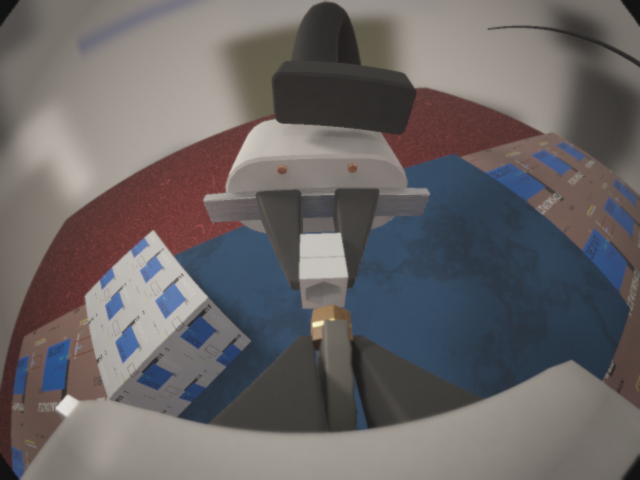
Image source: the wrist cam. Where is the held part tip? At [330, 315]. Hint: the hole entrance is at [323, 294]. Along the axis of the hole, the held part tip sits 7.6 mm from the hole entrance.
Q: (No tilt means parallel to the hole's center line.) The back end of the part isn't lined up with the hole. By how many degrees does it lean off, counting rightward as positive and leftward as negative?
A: -2°

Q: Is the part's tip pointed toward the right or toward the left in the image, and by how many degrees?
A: Toward the right, 2°

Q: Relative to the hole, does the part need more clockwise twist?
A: No.

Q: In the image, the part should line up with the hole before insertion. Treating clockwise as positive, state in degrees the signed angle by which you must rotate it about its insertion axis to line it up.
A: -6°

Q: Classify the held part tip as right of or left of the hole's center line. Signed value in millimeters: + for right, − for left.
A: +1.7

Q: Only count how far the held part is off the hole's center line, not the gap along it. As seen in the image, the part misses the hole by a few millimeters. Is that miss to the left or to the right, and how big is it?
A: To the right, 1.7 mm

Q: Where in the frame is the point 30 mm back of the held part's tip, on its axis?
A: [334, 399]

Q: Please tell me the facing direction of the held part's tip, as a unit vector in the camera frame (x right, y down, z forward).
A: [-0.02, -0.65, 0.76]

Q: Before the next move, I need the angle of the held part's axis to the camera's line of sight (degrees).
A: 59°

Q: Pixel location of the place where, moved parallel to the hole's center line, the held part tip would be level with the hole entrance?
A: [328, 297]

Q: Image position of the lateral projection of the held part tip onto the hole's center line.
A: [324, 311]
